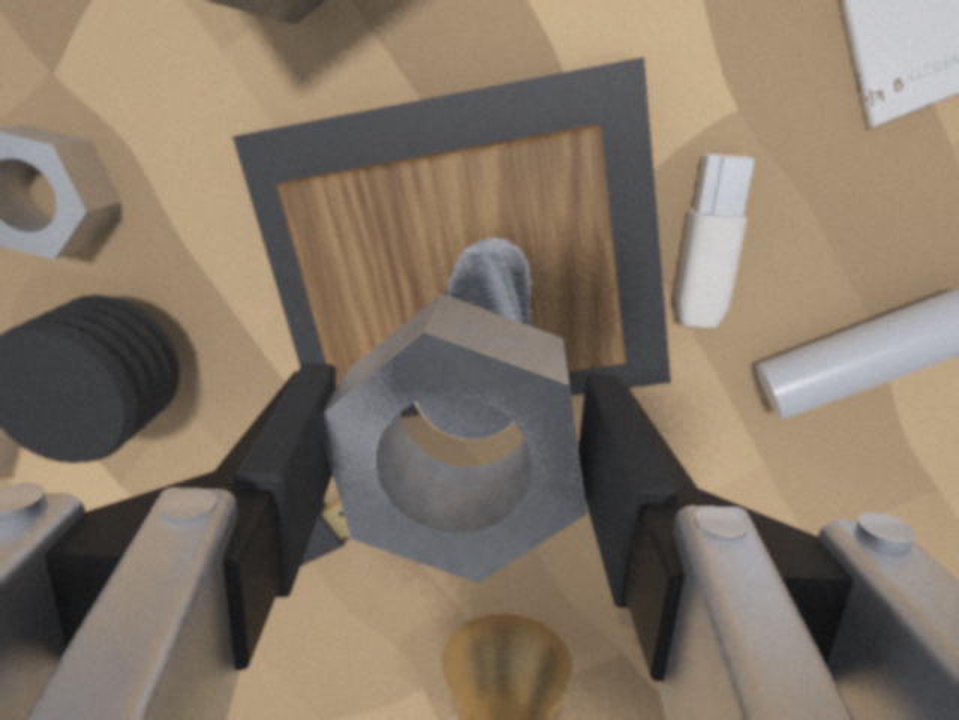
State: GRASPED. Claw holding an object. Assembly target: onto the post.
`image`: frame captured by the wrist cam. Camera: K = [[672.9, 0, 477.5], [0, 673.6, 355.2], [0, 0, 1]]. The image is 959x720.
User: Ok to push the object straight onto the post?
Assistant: Yes. It's lined up and straight, so push it straight on.
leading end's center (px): [465, 409]
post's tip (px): [469, 389]
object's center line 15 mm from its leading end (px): [455, 459]
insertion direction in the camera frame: [0.07, -0.37, 0.93]
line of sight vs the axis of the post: 25°
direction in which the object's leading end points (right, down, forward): [0.07, -0.36, 0.93]
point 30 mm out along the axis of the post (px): [448, 492]
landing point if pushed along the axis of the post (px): [469, 389]
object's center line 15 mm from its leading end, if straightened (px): [455, 459]
